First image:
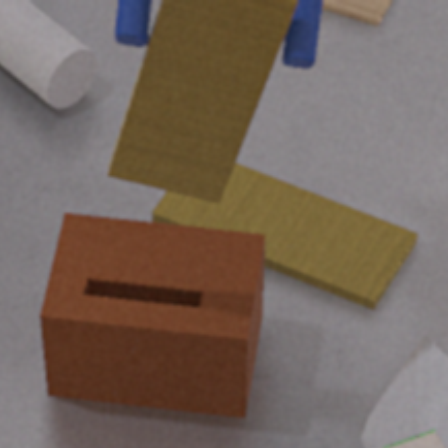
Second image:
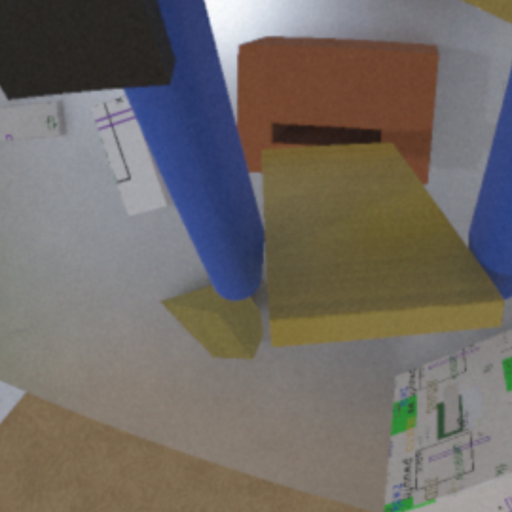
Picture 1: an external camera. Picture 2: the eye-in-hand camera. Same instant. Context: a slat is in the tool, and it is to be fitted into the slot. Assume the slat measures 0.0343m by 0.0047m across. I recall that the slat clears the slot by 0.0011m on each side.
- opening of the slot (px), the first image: (142, 292)
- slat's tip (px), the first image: (164, 184)
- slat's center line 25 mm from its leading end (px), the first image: (183, 129)
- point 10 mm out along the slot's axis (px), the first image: (142, 270)
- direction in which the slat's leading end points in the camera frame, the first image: [-0.25, 0.47, 0.85]
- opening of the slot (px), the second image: (325, 136)
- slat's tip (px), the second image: (327, 153)
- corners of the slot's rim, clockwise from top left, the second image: (271, 123), (381, 130), (380, 150), (271, 143)
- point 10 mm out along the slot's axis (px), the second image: (321, 143)
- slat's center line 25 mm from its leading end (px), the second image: (339, 185)
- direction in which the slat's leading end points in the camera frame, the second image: [-0.16, -0.47, 0.87]
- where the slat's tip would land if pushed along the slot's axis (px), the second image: (346, 121)
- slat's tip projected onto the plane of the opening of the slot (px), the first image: (166, 281)

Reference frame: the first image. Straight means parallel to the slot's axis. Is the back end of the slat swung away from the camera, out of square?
No

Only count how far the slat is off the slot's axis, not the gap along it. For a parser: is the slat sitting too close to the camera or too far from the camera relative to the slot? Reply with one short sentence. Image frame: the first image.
It is too far from the camera.

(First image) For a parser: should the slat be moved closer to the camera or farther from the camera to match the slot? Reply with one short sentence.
It should be moved closer to the camera.

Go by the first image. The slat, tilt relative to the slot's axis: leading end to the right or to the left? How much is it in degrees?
left, 14°

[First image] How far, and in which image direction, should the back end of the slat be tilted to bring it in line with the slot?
14° to the left

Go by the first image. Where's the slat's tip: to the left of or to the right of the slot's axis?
right

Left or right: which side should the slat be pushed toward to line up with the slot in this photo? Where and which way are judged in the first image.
left

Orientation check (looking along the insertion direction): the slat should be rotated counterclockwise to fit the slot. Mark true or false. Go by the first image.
False

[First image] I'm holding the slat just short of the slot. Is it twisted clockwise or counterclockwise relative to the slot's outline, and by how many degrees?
Counterclockwise, 3 degrees.

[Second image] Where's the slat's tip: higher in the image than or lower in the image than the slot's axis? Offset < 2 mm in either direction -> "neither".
higher

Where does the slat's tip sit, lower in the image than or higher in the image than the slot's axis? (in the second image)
higher

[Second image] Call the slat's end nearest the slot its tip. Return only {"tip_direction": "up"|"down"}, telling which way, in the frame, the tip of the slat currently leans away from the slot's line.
{"tip_direction": "up"}
